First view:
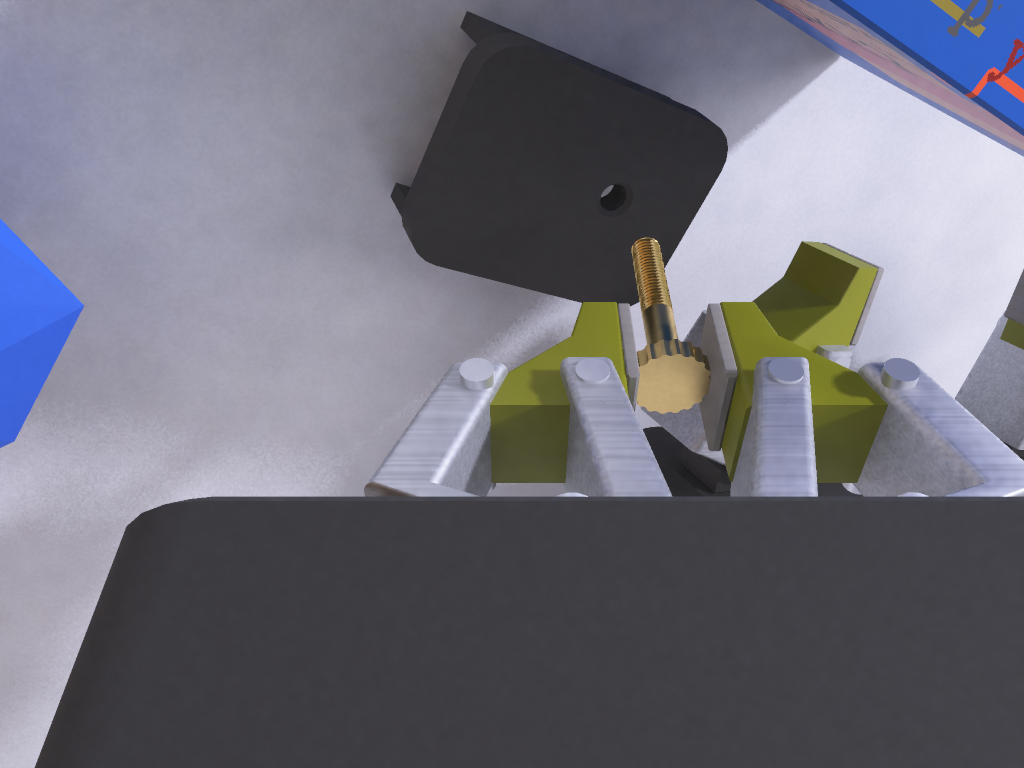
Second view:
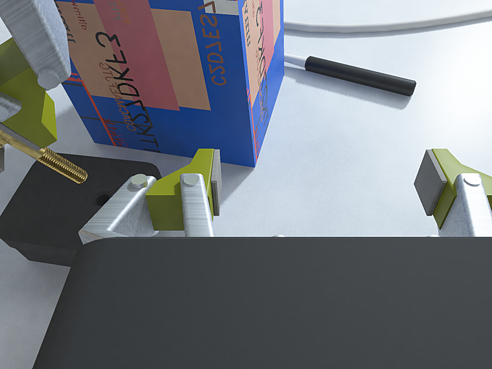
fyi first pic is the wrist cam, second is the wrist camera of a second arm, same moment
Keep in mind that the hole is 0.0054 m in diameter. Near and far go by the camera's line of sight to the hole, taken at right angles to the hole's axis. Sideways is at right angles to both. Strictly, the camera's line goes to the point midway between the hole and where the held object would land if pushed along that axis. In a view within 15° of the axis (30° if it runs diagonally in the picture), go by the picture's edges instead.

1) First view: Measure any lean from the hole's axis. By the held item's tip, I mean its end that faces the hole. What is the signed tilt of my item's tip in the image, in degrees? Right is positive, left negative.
18°
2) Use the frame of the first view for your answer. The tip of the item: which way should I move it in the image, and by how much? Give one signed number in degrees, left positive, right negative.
18°
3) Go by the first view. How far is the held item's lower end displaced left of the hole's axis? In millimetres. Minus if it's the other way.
1.9
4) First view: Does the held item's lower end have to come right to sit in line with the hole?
yes
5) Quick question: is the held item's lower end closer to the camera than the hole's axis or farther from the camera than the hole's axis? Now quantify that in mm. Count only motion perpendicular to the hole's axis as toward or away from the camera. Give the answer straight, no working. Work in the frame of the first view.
0.2 mm farther
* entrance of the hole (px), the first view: [615, 199]
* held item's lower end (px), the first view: [645, 248]
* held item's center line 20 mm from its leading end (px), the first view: [659, 322]
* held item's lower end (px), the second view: [81, 177]
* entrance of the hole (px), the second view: [102, 198]
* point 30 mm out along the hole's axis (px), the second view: [67, 144]
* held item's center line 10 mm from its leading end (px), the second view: [59, 164]
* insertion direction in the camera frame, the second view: [0.07, 0.59, 0.81]
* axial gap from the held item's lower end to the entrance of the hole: 15.4 mm
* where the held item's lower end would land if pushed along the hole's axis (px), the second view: [98, 202]
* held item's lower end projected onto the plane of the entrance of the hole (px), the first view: [608, 207]
